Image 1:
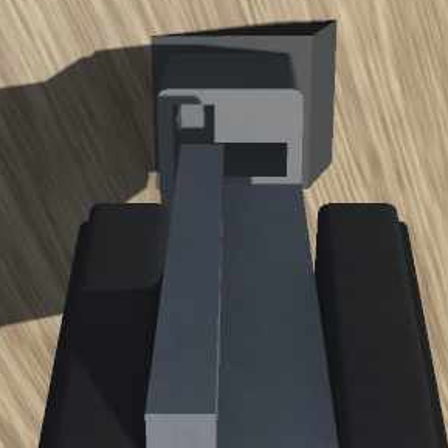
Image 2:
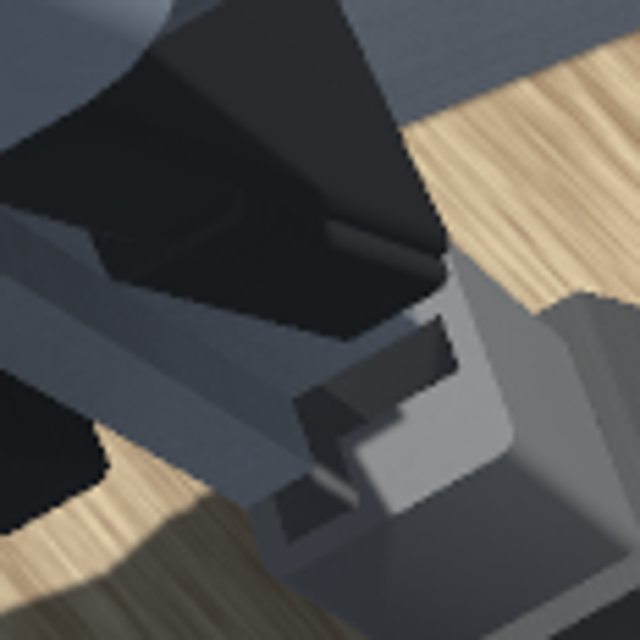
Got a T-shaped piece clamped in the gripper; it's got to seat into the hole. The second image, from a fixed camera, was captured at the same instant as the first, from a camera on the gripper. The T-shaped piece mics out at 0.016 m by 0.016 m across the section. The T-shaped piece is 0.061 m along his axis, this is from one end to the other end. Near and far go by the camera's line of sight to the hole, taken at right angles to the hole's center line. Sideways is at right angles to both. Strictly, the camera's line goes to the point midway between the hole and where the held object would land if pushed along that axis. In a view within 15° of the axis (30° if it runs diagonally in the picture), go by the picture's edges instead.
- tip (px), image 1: (241, 200)
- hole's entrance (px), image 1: (230, 159)
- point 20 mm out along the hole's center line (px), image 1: (228, 208)
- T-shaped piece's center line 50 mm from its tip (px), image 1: (244, 417)
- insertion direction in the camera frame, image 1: [0.00, -0.40, 0.92]
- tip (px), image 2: (311, 354)
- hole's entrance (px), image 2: (354, 396)
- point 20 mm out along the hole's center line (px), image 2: (225, 297)
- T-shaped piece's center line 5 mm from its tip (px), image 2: (279, 332)
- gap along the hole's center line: 11.4 mm
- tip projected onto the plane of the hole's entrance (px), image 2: (381, 408)
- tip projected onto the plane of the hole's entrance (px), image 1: (241, 173)
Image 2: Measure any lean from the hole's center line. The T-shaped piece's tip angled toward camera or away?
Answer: away
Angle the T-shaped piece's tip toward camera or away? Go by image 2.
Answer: toward
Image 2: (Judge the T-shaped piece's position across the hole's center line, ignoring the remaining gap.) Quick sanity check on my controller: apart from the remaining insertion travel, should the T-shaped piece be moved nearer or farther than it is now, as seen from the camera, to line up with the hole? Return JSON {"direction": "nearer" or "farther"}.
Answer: {"direction": "farther"}
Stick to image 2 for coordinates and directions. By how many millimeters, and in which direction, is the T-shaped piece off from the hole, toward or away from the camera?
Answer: 2.6 mm toward the camera
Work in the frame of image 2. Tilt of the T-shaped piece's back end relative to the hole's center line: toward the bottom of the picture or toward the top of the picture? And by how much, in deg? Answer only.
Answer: down, 2°
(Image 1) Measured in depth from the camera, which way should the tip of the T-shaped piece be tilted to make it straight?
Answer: Away from the camera
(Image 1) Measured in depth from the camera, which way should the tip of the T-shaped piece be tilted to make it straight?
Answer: Away from the camera
